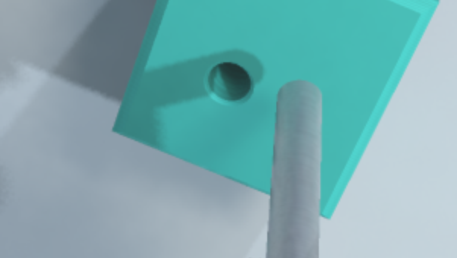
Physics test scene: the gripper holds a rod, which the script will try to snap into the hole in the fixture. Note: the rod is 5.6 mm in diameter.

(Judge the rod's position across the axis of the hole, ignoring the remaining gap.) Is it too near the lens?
Yes
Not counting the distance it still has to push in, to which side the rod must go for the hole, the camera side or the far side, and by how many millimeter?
To the far side, 7.0 mm.
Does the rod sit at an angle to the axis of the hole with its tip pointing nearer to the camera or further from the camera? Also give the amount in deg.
8° nearer
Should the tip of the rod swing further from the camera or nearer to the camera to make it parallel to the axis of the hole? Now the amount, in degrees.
8° further
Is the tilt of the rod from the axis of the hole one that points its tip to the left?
yes
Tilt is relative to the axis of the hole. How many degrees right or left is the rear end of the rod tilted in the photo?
10° right.
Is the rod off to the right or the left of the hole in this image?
The right
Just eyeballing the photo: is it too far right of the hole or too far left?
It's too far right.
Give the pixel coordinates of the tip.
(299, 95)
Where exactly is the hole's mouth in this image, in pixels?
(228, 83)
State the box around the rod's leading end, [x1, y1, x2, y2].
[277, 78, 322, 112]
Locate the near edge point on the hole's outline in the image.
(235, 65)
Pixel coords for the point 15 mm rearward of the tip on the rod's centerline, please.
(295, 179)
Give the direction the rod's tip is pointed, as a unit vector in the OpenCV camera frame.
[0.02, -0.65, 0.76]
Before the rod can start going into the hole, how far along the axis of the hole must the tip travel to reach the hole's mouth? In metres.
0.0085 m
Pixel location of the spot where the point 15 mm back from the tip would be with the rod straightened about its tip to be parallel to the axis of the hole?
(279, 158)
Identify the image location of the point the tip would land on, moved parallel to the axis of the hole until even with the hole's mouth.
(309, 64)
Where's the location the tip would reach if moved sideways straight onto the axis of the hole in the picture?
(215, 114)
